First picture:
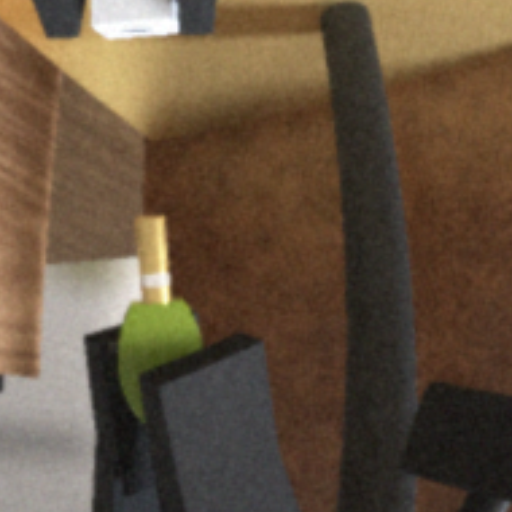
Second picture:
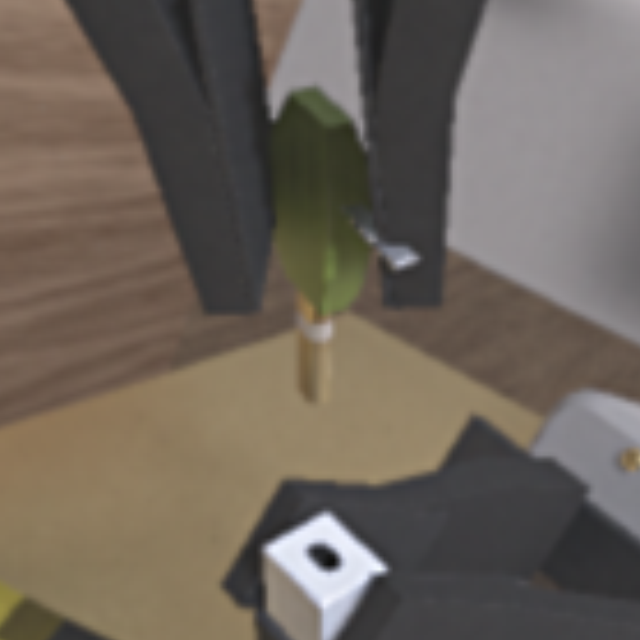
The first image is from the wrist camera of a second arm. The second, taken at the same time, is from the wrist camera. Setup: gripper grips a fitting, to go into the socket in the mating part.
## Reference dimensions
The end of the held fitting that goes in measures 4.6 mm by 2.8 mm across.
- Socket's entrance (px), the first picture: (136, 30)
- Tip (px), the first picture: (149, 217)
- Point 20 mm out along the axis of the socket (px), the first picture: (144, 157)
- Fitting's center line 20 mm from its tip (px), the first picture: (159, 338)
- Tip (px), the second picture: (312, 391)
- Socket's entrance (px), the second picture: (324, 556)
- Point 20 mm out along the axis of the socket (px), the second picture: (324, 448)
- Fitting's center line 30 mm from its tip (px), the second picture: (319, 149)
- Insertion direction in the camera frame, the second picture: [-0.10, 0.86, 0.50]
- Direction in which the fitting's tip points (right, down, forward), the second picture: [-0.11, 0.87, 0.49]
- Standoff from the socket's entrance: 3.0 cm
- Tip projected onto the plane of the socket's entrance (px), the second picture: (313, 561)
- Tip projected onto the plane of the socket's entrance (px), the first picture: (136, 32)

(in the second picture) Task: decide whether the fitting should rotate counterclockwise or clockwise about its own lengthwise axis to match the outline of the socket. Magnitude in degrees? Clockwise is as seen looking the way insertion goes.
Hard to tell from this view: somewhere between 2 degrees counterclockwise and 32 degrees counterclockwise. A closer look or another angle would help.

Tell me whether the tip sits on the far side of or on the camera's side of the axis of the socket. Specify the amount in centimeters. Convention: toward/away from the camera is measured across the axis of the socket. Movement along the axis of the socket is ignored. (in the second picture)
Camera's side, 0.1 cm

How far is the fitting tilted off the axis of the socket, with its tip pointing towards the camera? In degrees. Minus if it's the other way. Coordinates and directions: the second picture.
1

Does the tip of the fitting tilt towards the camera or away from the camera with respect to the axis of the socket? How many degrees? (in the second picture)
Towards, 1 degree

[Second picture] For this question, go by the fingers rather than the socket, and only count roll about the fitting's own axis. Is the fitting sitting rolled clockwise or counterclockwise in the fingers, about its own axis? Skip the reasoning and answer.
Counterclockwise
